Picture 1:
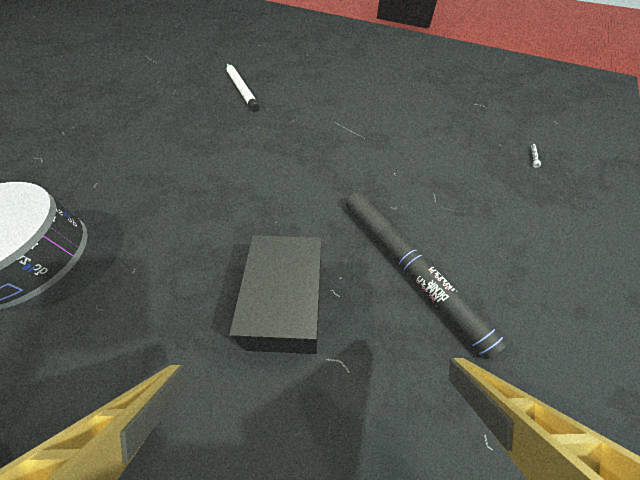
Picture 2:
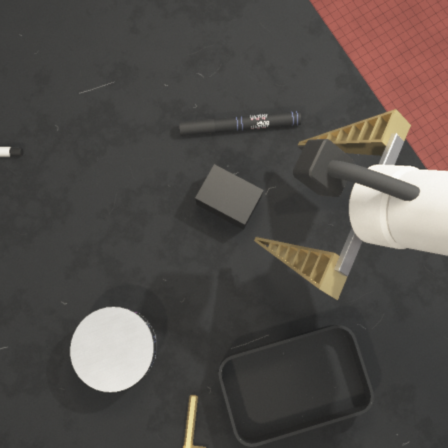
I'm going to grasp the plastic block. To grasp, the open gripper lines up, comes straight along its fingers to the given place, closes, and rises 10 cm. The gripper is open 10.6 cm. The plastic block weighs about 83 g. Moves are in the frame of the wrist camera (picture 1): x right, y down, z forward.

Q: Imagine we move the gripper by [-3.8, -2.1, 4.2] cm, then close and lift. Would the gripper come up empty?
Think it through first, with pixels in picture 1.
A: Open fingertips: [156, 298] and [345, 294]
Their height above the table: 2.9 cm
Way in: clear.
The fingers overlap it by 1.2 cm from their tips.
Width at the pads: 4.4 cm
Once gripped, the pads press on it about 5° from head-on.
Weight: about 83 g
Center of mass: [284, 293]
The pads can hold that.
Answer: No

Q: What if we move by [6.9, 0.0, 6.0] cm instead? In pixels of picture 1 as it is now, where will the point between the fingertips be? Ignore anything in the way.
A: [427, 323]

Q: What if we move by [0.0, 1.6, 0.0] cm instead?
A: [318, 412]

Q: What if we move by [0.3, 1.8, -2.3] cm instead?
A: [326, 466]

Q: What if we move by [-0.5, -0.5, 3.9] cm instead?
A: [309, 327]

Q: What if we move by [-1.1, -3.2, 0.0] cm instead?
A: [290, 291]

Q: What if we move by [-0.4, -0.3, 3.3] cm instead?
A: [311, 336]

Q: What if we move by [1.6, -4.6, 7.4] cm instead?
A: [341, 251]

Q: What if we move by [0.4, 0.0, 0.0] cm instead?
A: [326, 372]
